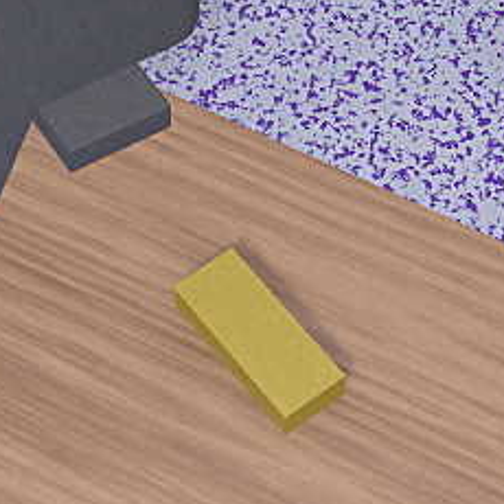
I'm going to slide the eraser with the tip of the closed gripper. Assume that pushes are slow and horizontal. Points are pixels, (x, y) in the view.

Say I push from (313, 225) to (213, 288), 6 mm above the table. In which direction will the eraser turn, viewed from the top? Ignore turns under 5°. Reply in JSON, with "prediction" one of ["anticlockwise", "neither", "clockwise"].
{"prediction": "anticlockwise"}

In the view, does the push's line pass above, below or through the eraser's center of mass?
Above it

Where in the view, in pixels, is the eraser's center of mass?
(258, 340)

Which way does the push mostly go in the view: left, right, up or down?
left
